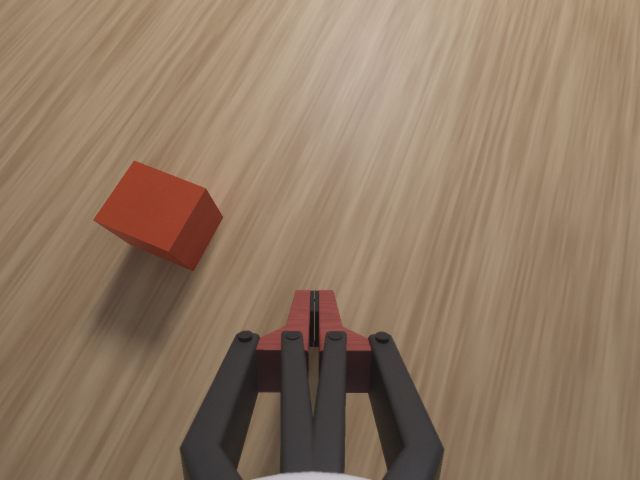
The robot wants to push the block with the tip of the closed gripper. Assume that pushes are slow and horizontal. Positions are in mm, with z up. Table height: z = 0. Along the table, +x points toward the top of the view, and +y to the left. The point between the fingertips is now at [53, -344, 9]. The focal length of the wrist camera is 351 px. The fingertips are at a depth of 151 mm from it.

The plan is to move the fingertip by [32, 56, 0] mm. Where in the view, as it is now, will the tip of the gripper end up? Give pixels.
[193, 236]

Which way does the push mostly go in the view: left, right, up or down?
left

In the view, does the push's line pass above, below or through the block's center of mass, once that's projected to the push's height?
Through it

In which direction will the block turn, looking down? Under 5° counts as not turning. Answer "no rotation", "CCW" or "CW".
no rotation

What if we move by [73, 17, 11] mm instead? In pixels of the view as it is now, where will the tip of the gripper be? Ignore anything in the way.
[279, 147]

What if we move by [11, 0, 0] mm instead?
[315, 282]
